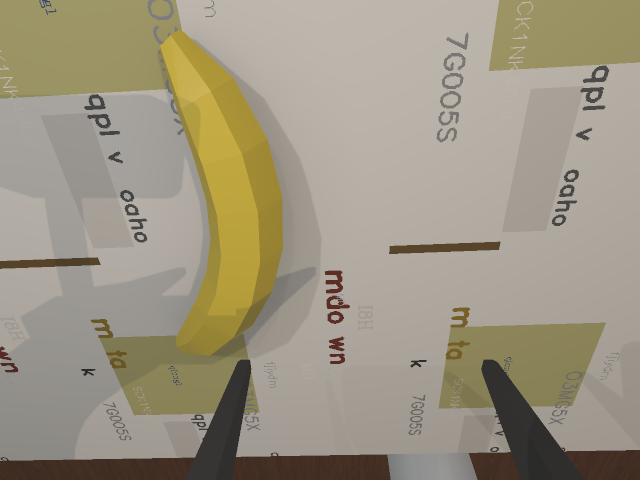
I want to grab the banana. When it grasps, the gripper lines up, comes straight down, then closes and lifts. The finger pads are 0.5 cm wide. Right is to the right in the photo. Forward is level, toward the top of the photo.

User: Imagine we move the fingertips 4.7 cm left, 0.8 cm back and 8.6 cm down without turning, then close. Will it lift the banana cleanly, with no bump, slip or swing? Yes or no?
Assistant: Yes

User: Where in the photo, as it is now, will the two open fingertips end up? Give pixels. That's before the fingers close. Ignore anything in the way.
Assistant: [184, 235] and [315, 235]

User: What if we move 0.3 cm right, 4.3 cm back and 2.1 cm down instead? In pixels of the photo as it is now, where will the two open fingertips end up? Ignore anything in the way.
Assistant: [278, 402] and [446, 403]

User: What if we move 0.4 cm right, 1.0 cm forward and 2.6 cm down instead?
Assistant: [274, 279] and [474, 278]

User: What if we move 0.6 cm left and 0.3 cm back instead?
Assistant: [231, 372] and [458, 372]
